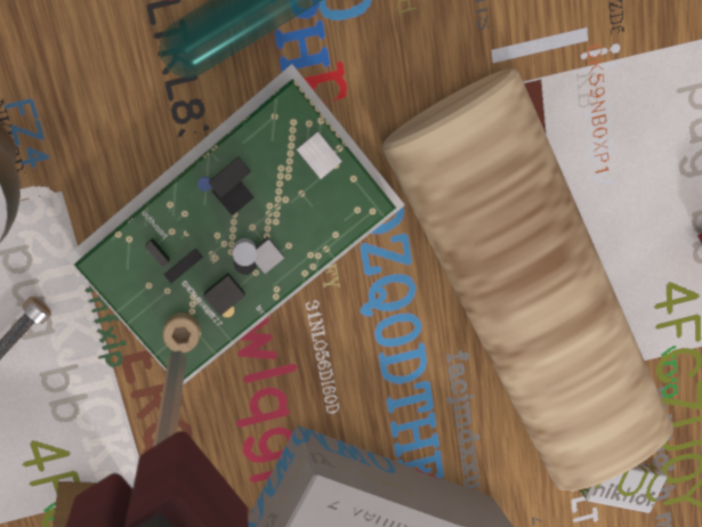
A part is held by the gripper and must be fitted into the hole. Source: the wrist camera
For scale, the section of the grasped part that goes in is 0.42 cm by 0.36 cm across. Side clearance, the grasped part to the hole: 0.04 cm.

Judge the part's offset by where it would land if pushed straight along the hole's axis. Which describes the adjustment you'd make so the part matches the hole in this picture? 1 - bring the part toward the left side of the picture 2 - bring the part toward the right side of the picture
1
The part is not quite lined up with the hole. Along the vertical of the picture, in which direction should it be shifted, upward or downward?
Downward
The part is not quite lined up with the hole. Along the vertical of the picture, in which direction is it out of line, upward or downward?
Upward
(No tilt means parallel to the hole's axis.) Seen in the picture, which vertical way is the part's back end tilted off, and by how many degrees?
Down, 8°
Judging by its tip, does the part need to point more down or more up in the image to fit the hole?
down
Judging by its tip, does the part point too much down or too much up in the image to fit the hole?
up
